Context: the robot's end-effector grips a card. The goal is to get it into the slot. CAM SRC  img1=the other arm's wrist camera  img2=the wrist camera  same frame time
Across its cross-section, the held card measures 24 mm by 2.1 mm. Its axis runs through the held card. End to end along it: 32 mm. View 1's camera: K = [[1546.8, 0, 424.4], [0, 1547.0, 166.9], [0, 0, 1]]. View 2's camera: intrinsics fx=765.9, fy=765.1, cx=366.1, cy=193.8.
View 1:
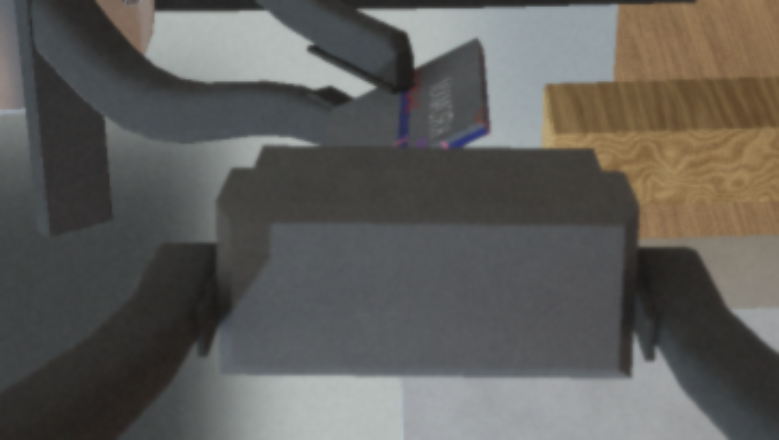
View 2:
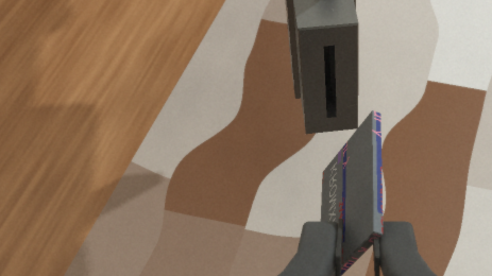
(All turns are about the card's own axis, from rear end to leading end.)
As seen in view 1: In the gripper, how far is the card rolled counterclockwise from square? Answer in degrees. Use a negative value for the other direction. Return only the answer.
28.4
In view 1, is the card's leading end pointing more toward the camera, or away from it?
toward
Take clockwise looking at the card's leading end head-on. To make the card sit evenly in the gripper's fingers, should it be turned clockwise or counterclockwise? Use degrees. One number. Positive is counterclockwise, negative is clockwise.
-28.4
